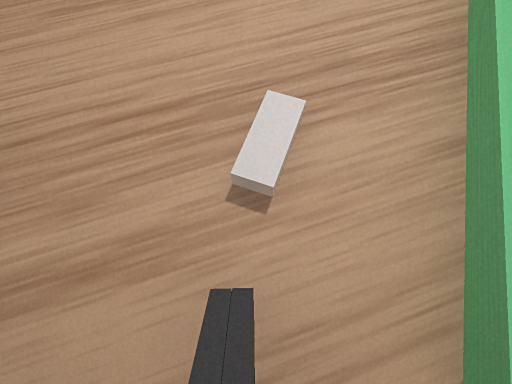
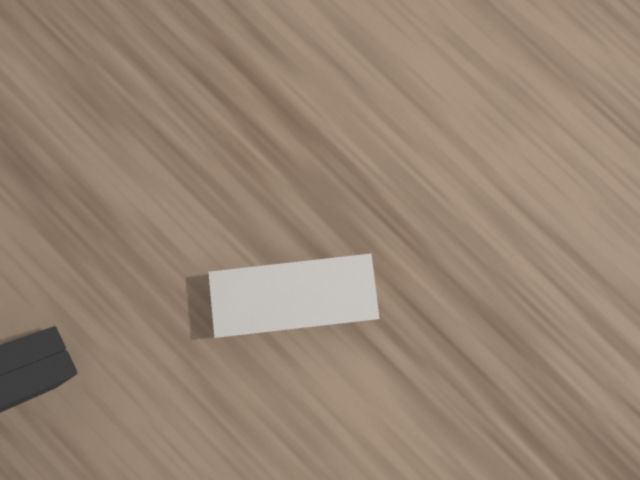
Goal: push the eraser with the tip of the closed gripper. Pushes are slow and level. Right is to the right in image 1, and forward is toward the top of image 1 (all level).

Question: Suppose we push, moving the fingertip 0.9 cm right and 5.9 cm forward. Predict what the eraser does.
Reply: It slides along with almost no turn.

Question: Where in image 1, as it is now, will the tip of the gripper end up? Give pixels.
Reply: (254, 177)

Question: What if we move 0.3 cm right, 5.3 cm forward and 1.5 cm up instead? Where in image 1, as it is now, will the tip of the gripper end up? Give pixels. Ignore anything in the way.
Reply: (241, 174)
